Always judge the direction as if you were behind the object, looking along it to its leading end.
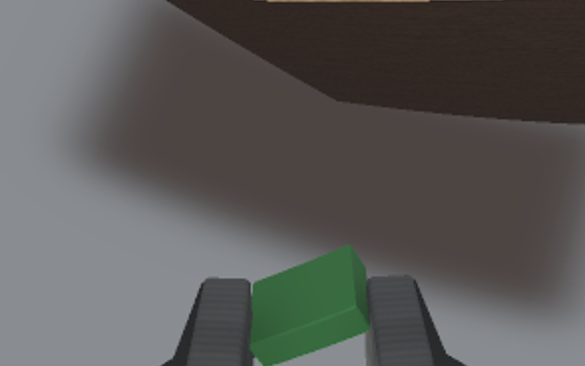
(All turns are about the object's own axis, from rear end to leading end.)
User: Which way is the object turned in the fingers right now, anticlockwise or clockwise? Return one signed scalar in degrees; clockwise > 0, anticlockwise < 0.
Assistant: -27
